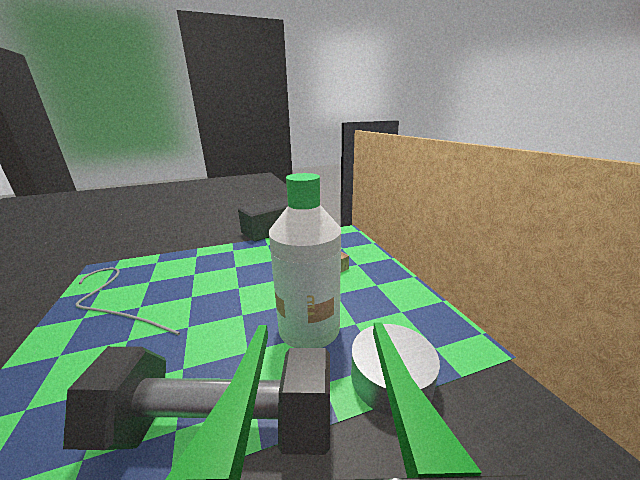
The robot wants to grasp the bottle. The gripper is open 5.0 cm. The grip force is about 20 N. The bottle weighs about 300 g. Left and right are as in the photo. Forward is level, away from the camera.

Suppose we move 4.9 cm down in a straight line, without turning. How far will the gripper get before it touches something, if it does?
All the way
